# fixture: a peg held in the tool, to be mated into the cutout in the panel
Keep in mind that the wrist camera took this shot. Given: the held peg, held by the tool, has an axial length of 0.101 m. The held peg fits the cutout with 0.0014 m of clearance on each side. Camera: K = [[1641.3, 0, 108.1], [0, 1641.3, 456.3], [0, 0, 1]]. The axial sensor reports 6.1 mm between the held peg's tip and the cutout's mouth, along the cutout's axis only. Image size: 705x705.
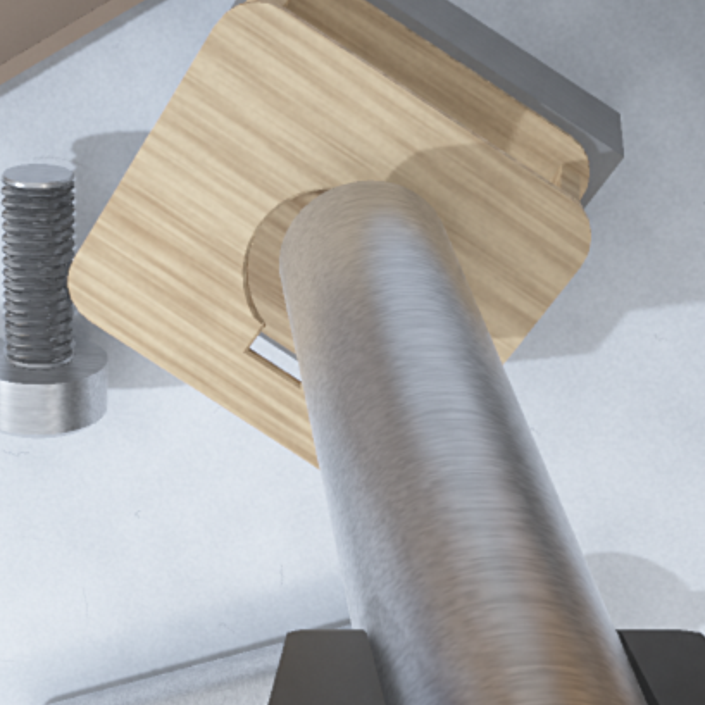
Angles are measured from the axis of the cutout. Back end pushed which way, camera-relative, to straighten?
Toward the camera.

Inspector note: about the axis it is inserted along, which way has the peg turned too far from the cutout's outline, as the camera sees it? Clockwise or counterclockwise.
counterclockwise

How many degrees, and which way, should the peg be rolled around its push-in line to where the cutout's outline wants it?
29° clockwise.

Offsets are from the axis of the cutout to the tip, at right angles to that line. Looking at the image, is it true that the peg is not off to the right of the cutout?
No

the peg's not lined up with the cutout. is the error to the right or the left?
to the right

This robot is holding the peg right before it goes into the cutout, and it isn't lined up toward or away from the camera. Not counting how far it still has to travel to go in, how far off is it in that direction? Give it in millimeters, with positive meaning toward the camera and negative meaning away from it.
+5.7 mm

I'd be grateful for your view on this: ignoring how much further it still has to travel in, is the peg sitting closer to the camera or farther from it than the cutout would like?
closer

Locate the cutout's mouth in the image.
[336, 279]

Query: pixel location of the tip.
[363, 259]

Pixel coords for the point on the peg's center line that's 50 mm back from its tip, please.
[433, 484]

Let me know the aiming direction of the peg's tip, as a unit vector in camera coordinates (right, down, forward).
[0.00, -0.53, 0.85]

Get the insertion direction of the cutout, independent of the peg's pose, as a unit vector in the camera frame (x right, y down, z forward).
[0.25, -0.42, 0.87]

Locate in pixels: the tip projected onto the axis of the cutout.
[330, 295]

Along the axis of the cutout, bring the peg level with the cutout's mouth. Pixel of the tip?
[369, 244]
